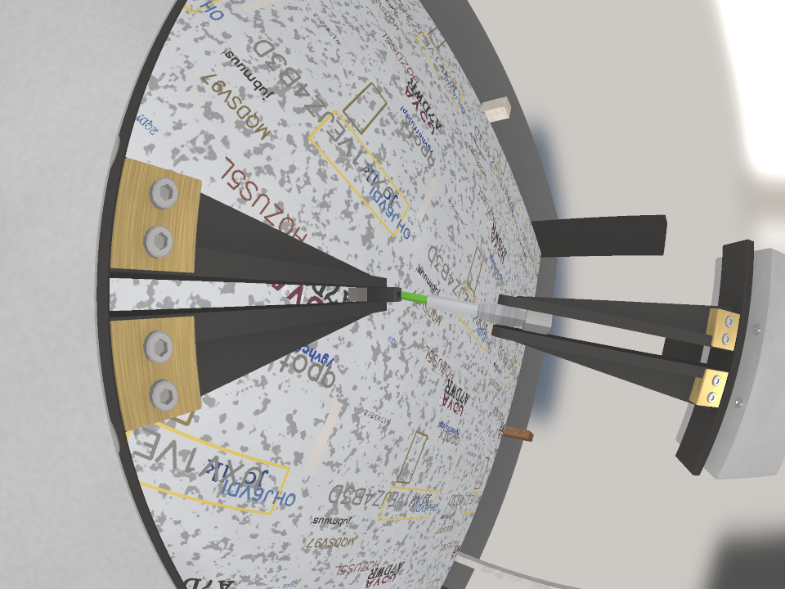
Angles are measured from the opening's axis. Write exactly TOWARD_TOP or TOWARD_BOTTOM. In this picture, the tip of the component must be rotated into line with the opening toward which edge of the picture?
TOWARD_BOTTOM

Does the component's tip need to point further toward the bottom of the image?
Yes

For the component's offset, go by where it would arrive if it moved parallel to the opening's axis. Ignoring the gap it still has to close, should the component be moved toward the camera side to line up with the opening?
Yes
